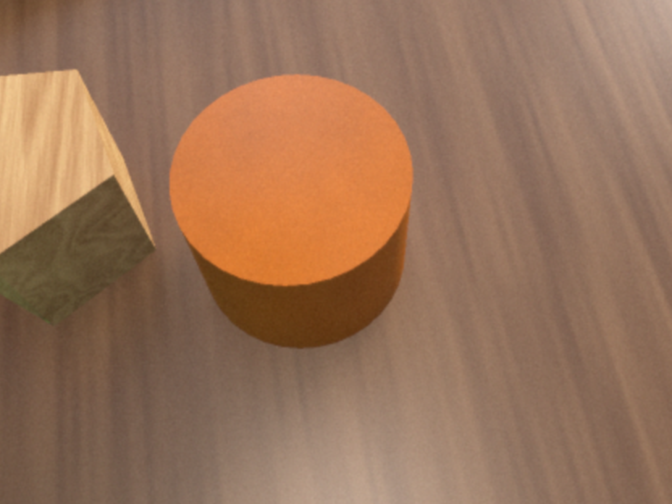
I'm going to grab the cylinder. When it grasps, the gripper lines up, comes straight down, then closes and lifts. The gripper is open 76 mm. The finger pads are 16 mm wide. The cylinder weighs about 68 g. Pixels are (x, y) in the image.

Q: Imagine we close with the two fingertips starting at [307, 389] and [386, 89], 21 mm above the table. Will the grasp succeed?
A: Yes.
